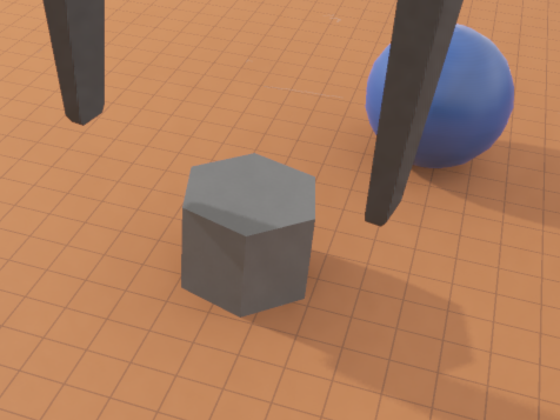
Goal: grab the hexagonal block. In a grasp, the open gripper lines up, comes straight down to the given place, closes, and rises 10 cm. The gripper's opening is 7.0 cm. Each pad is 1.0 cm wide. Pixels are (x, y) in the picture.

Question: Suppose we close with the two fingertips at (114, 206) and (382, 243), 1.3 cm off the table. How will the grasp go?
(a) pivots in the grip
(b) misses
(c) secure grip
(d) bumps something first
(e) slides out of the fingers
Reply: c
